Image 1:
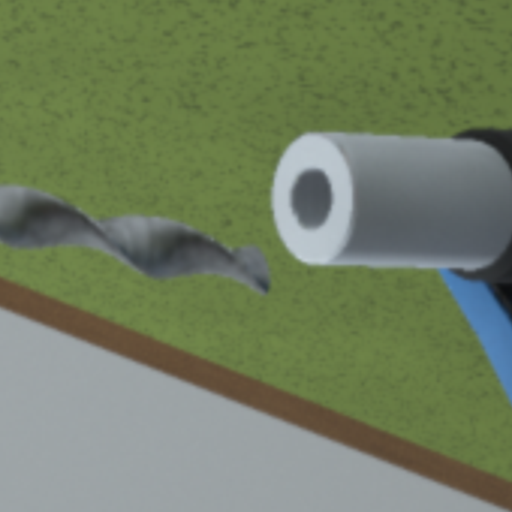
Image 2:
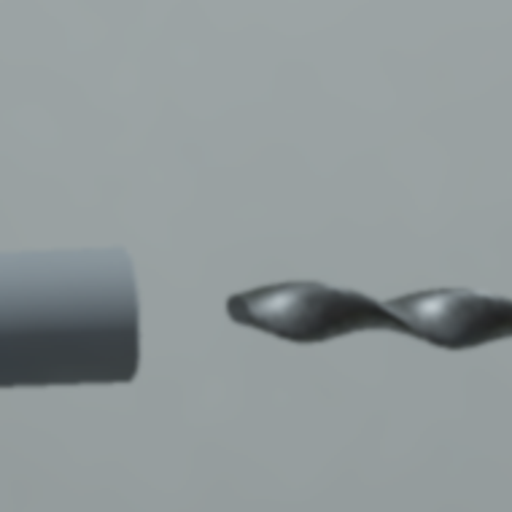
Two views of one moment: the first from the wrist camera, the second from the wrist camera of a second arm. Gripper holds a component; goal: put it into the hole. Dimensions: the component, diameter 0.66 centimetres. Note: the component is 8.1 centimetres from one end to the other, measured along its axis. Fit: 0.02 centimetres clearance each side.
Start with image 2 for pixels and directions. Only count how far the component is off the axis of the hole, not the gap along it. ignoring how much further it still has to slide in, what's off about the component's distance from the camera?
it's too close
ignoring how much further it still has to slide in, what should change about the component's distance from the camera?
make it farther
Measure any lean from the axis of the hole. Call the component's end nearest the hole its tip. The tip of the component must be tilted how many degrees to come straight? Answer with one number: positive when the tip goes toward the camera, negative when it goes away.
-8.0°
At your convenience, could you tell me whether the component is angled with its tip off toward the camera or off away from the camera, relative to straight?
Toward
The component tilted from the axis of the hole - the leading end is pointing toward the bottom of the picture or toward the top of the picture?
Up
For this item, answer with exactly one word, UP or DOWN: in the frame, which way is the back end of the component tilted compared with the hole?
DOWN
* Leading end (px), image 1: (259, 270)
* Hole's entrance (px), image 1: (311, 197)
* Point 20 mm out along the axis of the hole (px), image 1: (154, 190)
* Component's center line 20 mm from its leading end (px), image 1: (97, 234)
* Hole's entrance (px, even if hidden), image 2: (128, 314)
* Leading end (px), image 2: (237, 309)
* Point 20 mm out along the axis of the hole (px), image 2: (311, 306)
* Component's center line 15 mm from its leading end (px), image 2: (376, 315)
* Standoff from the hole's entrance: 10 mm
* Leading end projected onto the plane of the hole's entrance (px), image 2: (144, 313)
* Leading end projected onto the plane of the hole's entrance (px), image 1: (335, 272)
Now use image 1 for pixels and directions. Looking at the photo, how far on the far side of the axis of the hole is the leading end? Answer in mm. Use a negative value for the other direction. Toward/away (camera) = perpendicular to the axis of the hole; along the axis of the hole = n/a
-4
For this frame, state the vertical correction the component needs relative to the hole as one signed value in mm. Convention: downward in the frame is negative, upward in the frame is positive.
+8 mm
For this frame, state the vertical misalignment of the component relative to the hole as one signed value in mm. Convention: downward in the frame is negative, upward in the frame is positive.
-8 mm
